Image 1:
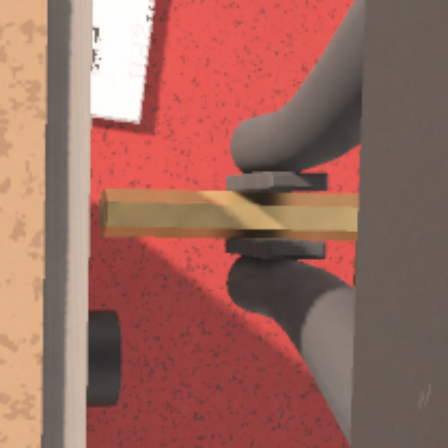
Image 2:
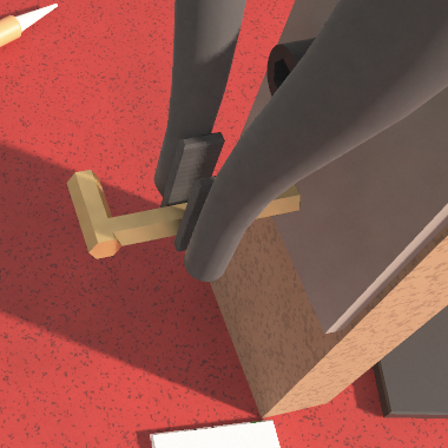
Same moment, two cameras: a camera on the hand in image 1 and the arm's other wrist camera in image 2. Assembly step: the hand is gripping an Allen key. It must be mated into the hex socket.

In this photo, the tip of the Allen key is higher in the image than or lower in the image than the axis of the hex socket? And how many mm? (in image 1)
higher, 18.2 mm
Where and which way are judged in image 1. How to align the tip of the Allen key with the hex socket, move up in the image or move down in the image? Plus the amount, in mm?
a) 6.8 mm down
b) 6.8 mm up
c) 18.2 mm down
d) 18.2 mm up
c
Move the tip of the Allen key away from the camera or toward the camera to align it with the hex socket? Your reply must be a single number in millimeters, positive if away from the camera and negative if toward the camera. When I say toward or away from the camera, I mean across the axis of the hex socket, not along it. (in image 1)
-13.0
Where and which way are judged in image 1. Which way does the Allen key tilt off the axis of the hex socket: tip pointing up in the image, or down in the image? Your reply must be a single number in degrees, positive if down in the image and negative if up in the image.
0
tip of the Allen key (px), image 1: (101, 212)
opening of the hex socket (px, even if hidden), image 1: (114, 358)
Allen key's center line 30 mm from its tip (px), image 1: (323, 217)
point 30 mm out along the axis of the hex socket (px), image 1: (352, 358)
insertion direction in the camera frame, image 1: [-0.98, 0.00, -0.19]
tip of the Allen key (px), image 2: (294, 196)
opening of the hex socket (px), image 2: (281, 76)
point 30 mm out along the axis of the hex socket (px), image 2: (124, 105)
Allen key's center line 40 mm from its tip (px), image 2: (89, 237)
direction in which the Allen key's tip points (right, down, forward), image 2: [0.98, -0.19, 0.11]
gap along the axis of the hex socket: 0.1 mm
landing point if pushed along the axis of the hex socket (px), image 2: (295, 196)
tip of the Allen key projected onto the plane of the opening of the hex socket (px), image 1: (100, 212)
